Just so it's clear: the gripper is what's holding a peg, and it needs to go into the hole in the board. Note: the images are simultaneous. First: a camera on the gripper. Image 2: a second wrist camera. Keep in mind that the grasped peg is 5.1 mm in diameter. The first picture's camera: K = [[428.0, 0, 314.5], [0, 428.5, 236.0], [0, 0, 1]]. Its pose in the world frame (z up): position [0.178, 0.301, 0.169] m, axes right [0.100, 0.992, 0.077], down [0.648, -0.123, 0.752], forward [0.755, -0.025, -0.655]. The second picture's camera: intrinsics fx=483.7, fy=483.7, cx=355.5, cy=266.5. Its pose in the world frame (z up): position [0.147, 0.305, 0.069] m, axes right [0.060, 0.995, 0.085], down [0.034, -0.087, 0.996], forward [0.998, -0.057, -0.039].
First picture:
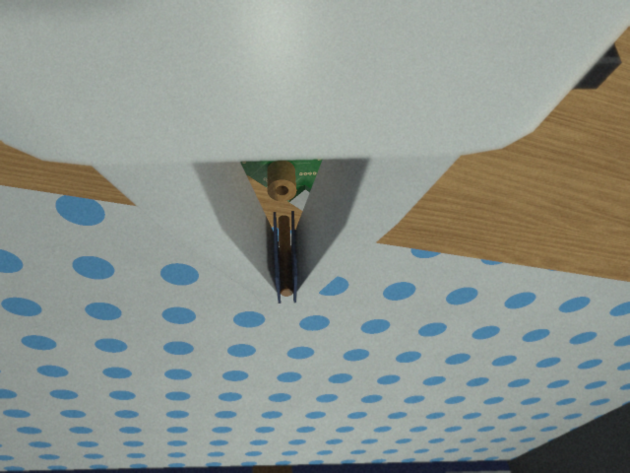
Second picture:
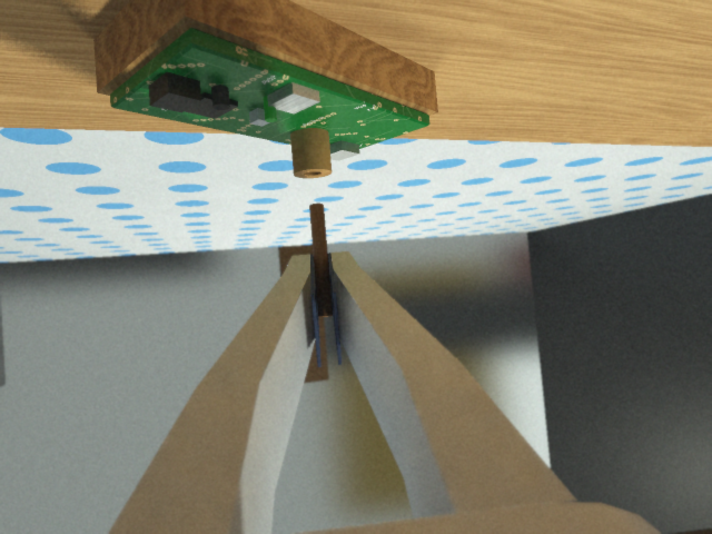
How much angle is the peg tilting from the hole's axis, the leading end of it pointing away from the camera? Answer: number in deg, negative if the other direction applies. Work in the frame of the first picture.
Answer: 0
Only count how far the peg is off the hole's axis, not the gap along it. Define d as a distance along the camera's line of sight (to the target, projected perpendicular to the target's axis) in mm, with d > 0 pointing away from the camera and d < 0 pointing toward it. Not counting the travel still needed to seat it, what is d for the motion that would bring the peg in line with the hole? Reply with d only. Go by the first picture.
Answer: -8
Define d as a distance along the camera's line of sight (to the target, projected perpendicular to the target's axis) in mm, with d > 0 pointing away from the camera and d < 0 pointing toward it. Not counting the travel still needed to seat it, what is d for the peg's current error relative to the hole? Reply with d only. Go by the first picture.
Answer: 8
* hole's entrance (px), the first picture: (281, 190)
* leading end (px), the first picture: (283, 218)
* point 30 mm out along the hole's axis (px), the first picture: (284, 243)
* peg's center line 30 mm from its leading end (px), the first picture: (286, 274)
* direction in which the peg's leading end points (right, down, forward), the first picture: [-0.08, -0.75, 0.66]
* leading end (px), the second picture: (316, 204)
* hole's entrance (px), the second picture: (312, 173)
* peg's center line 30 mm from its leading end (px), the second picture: (323, 291)
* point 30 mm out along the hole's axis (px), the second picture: (320, 264)
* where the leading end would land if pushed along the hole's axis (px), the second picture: (314, 179)
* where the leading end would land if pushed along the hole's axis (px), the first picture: (283, 204)
